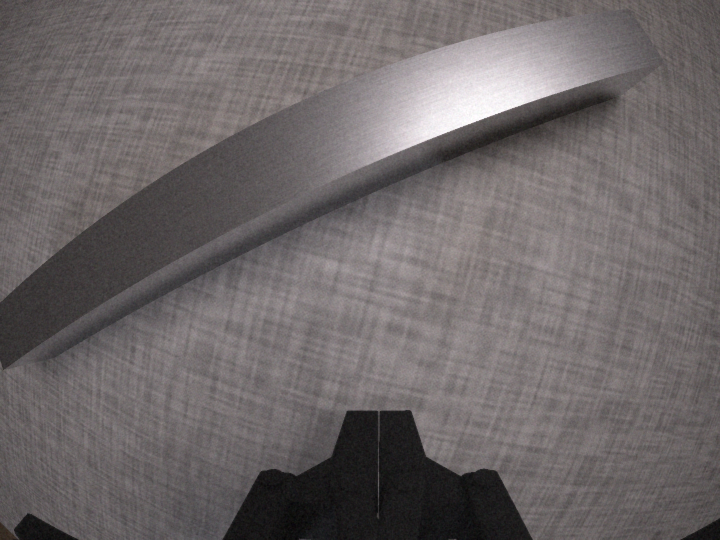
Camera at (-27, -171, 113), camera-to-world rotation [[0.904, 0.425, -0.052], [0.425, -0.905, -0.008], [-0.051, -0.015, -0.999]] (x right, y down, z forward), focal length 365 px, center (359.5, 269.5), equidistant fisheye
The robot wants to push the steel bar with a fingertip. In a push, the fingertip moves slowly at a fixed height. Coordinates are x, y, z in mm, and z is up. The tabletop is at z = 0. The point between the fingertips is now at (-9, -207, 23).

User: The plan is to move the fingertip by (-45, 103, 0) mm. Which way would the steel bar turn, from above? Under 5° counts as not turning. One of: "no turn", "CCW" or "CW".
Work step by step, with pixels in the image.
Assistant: The push goes from (378, 430) to (386, 29).
In the image, it goes mostly up.
The center of mass is at (284, 177). Projected to the push's height, it's at (276, 170).
The push's line passes right of the center of mass.
Pushing up, right of the center of mass, turns it counterclockwise.
Answer: CCW
